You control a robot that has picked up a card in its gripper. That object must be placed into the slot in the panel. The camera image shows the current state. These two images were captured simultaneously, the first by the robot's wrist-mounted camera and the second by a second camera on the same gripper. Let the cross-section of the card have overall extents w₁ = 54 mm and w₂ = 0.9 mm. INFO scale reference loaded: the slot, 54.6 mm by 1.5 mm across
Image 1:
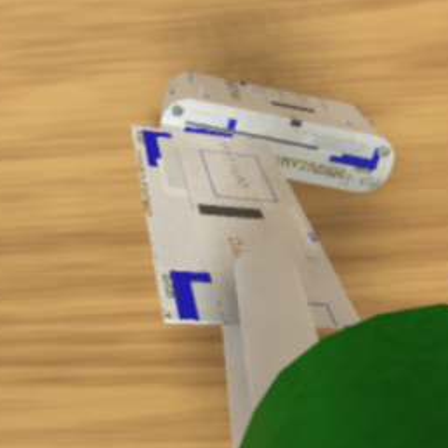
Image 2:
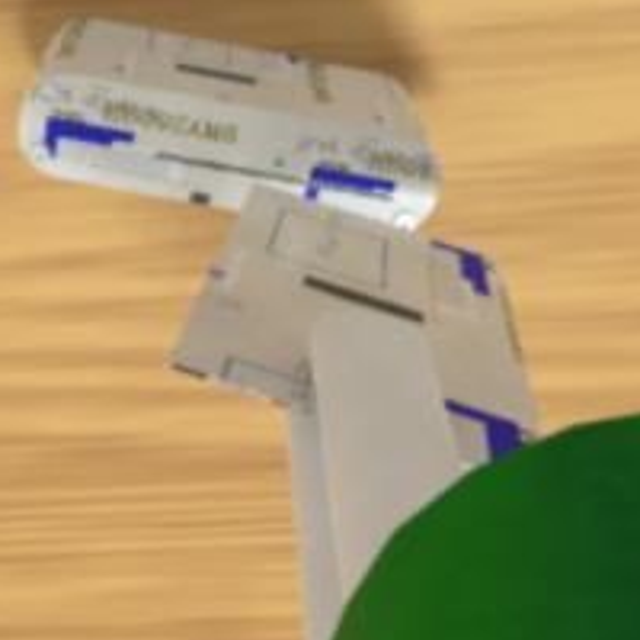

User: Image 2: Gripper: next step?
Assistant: Tilt the card's back end 8 deg right and 13 deg away from the camera, pivoting on its tip. Move the card 19.0 mm left and 9.2 mm toward the camera. Then push it straight in.
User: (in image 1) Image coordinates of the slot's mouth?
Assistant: (252, 135)
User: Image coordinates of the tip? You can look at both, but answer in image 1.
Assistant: (200, 134)
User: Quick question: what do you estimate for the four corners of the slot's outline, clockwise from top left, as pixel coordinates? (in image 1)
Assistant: (187, 121), (317, 146), (315, 150), (186, 124)
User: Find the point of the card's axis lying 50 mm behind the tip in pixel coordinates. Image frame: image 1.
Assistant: (233, 225)
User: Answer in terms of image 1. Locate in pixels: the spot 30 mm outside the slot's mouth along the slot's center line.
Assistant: (261, 169)
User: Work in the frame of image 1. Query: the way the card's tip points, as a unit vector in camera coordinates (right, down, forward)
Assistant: [-0.15, -0.55, 0.82]
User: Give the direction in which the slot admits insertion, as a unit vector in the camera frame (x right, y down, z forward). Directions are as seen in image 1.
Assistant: [0.04, -0.39, 0.92]
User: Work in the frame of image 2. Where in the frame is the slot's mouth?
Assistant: (275, 177)
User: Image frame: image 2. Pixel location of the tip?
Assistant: (373, 220)
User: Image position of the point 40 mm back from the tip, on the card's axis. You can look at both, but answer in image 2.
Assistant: (367, 293)
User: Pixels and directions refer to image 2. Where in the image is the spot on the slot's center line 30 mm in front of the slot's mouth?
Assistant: (284, 249)
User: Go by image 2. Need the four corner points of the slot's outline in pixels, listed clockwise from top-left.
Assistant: (160, 152), (390, 195), (388, 201), (159, 158)
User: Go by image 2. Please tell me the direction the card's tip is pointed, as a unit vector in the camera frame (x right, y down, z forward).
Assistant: [0.20, -0.20, 0.96]
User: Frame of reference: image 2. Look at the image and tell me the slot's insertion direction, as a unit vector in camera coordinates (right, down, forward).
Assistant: [0.02, -0.39, 0.92]
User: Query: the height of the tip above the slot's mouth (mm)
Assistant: 10.5 mm
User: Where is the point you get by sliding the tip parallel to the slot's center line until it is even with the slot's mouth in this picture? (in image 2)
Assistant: (366, 196)
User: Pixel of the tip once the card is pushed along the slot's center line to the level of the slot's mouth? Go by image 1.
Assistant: (200, 124)
